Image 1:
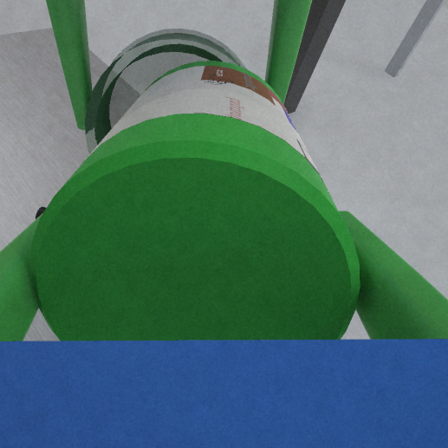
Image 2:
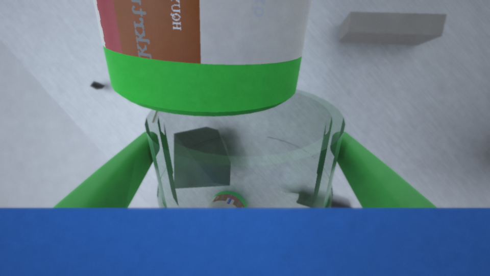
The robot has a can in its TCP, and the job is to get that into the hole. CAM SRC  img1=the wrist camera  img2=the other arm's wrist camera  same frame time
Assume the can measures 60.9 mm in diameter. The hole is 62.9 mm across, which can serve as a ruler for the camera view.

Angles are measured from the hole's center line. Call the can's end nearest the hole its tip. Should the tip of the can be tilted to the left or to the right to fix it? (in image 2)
The tip should be tilted to the right.
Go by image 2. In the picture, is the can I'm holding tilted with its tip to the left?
Yes
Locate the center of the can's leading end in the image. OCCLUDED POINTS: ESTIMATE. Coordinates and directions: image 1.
[209, 148]
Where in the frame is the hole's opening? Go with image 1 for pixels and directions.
[175, 139]
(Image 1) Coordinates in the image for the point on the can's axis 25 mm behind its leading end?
[206, 173]
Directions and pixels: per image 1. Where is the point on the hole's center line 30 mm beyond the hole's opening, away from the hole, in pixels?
[172, 166]
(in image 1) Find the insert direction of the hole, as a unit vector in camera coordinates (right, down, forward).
[0.00, -0.51, 0.86]
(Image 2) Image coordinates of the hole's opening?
[245, 110]
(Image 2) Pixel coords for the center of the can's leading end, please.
[209, 84]
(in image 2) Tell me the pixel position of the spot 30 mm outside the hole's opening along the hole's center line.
[245, 21]
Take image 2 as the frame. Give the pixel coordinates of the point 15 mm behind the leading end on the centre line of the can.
[208, 38]
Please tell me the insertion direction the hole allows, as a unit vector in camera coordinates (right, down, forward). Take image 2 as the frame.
[0.00, 0.87, 0.49]
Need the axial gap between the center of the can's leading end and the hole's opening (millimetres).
10
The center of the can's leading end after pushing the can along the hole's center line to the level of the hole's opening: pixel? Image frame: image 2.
[211, 110]
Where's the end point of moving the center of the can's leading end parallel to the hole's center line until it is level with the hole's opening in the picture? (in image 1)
[208, 139]
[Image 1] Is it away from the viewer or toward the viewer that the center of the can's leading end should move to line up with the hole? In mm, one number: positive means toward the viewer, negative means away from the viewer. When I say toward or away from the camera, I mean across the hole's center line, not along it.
0
